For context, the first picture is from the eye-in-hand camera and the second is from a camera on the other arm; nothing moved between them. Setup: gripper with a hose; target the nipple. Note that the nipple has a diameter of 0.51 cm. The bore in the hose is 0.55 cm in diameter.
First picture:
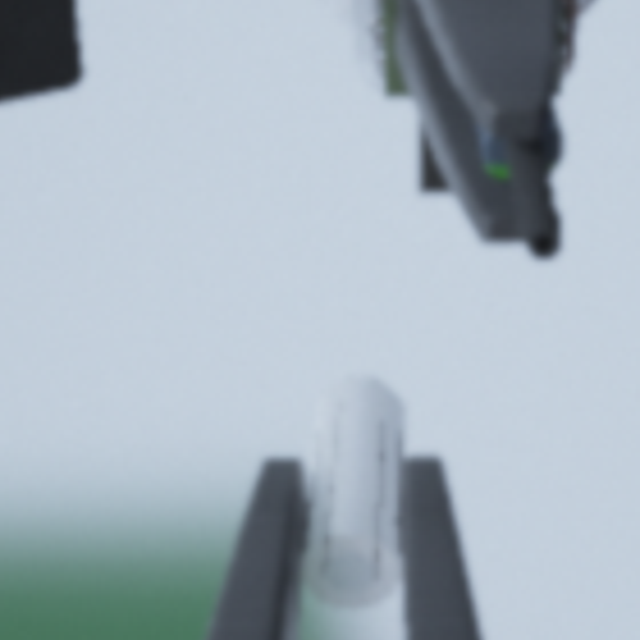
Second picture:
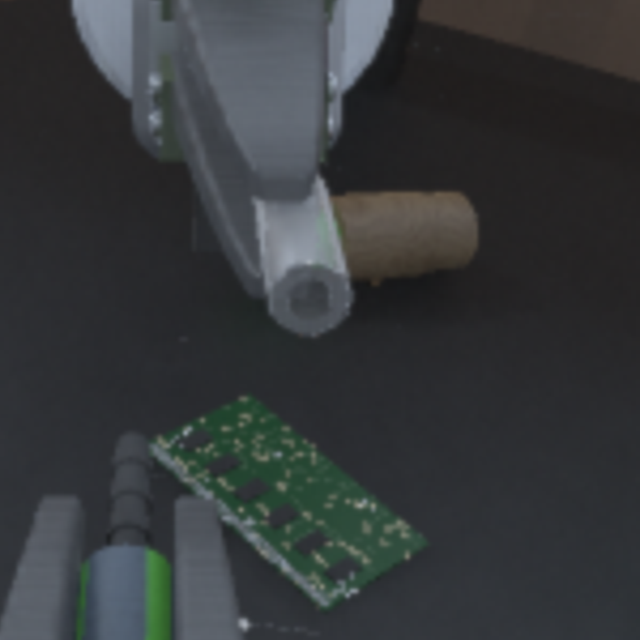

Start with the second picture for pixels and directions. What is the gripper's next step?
Shift the hose 22 mm left and 19 mm away from the camera. Then slide it straight on.
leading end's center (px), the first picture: (361, 411)
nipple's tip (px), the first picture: (544, 245)
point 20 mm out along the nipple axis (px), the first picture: (565, 343)
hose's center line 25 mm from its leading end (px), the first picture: (351, 552)
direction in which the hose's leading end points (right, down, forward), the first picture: [0.01, -0.46, 0.89]
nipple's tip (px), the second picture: (132, 446)
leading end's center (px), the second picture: (309, 299)
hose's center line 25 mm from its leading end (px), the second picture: (292, 208)
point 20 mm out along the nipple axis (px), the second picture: (136, 364)
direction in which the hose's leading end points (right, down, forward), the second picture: [0.00, 0.49, -0.87]
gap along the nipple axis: 1 mm
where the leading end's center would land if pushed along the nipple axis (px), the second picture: (310, 302)
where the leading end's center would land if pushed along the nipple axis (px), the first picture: (361, 408)
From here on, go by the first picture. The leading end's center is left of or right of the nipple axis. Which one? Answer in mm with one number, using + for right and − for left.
-22
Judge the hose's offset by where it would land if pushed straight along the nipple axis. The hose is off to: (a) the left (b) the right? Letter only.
a
